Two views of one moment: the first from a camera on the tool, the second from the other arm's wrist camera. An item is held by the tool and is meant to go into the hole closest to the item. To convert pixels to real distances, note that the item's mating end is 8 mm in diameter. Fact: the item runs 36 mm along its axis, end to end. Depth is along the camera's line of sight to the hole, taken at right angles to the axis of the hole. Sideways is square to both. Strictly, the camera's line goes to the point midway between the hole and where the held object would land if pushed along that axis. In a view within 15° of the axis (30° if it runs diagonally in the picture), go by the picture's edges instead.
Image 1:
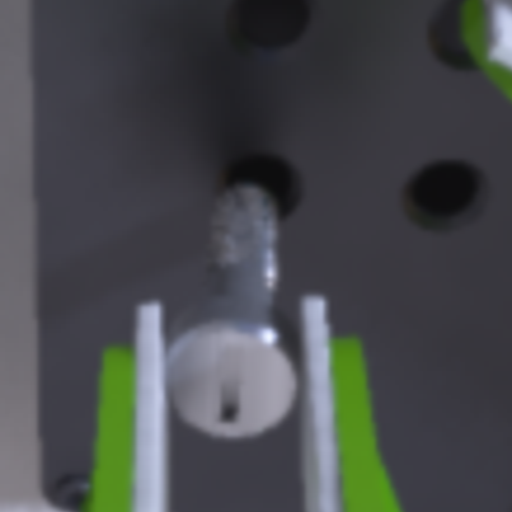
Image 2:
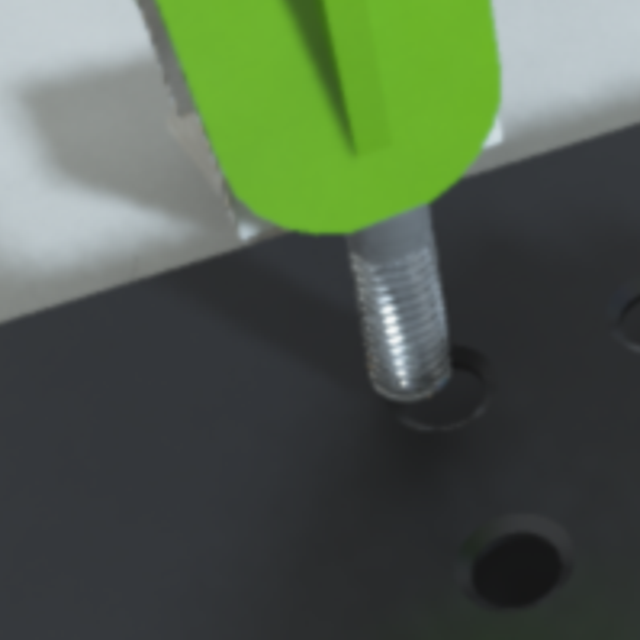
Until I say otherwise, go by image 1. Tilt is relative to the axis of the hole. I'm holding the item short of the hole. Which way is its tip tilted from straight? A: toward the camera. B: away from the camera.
B
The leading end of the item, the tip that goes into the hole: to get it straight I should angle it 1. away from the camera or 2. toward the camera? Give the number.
2
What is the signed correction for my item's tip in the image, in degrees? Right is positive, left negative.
-4°
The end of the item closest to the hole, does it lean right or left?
It leans right.
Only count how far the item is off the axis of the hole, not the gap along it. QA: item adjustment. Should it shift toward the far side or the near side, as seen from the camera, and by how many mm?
Near side, 2.2 mm
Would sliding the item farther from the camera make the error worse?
Yes
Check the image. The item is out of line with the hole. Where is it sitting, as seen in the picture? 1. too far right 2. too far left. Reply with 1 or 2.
2
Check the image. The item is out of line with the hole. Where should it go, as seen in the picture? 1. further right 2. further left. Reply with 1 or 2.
1
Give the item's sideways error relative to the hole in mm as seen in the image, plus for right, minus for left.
-1.8 mm
